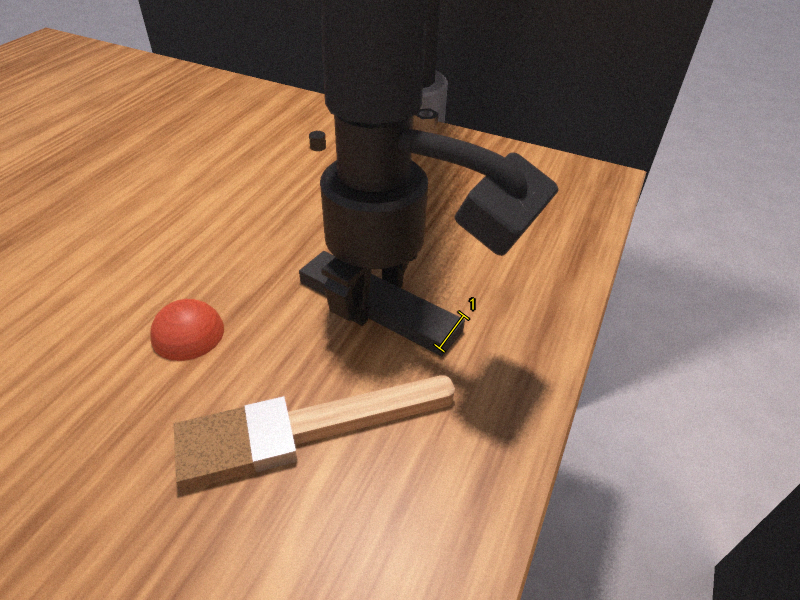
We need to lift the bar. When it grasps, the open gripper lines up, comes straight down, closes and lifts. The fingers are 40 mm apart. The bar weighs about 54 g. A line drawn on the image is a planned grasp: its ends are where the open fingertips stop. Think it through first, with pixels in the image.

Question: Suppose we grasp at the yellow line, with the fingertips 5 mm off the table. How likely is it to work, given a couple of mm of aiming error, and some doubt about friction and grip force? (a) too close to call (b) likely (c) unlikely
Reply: Open fingertips: (439, 348) and (463, 315)
Way in: a finger hits the bar at (431, 336).
Answer: c
